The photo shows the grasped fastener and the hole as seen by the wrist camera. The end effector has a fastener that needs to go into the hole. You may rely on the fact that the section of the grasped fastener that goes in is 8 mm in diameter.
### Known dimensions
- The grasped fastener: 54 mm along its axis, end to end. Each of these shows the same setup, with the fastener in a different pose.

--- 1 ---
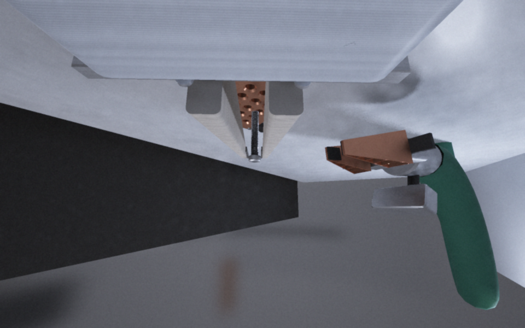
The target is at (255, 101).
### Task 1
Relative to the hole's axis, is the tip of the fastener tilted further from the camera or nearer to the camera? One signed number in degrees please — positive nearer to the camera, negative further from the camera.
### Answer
0
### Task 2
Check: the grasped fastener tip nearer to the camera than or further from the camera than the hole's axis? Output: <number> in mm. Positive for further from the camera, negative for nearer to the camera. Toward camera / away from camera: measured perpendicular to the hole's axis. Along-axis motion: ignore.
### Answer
0.0
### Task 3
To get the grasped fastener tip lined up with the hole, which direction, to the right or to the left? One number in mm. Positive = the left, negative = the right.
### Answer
0.0

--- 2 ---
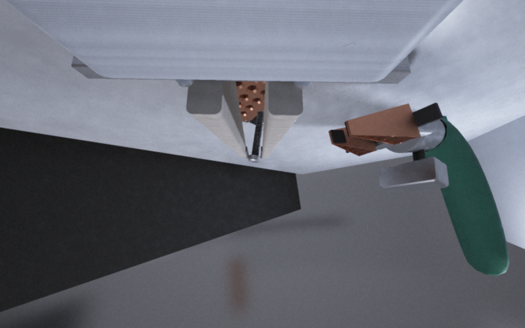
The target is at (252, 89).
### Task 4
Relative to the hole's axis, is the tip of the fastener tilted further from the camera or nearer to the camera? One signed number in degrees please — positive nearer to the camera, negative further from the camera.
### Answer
-1
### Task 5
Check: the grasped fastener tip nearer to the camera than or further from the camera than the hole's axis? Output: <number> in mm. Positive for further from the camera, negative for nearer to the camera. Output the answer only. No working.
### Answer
12.6
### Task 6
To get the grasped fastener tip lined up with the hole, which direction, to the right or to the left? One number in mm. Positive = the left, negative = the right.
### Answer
6.4
